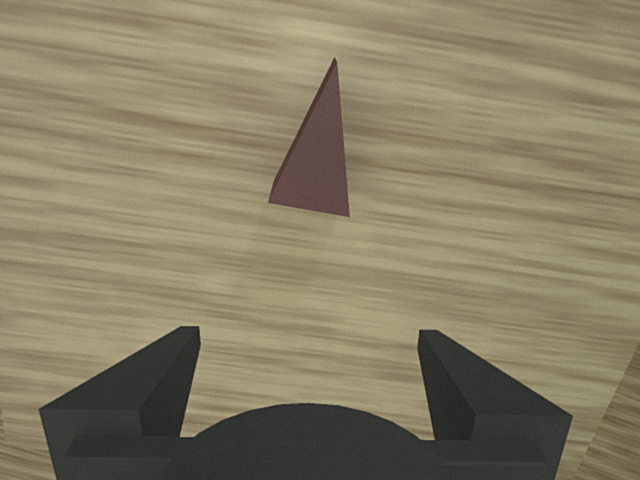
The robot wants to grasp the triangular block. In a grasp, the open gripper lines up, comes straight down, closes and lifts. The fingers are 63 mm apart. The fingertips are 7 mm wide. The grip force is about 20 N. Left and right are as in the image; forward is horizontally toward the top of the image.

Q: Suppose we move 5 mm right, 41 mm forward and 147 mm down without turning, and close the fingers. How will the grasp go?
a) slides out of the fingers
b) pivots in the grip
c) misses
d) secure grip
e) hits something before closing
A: d

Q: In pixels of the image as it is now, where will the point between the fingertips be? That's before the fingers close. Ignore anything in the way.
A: (322, 109)

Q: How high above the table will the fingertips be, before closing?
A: 15 mm
